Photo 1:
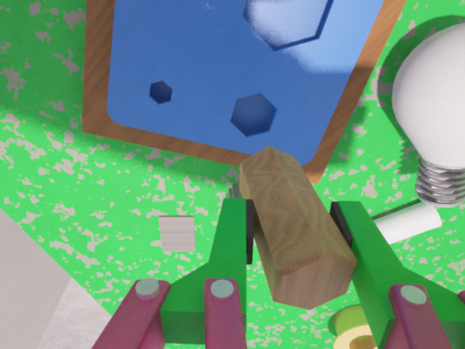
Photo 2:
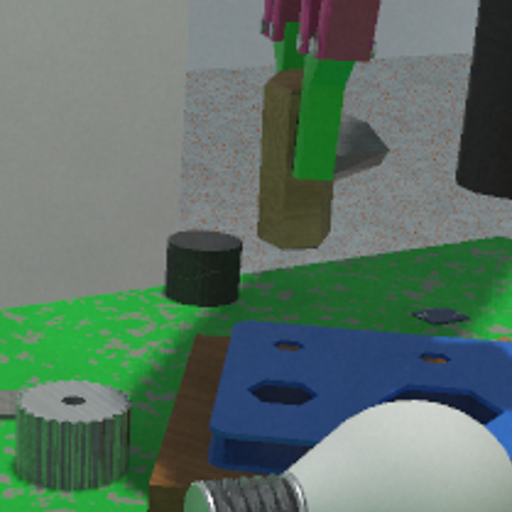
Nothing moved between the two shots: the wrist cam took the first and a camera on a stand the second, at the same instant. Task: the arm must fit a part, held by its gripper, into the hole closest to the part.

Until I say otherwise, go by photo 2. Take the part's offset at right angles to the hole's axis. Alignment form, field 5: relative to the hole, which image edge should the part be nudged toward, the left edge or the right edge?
Right edge

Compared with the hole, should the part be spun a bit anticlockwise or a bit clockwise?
clockwise

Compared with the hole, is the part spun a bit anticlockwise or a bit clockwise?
anticlockwise

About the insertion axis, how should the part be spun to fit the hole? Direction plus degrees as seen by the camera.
CW 15°

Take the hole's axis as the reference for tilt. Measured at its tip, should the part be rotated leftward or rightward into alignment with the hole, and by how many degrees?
Leftward, 2°

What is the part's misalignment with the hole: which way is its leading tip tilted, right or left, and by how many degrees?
Right, 2 degrees

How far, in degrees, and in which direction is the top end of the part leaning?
2° to the left

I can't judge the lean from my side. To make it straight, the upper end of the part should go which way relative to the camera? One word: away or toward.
away

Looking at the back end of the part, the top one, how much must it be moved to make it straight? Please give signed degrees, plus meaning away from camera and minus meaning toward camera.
+8°
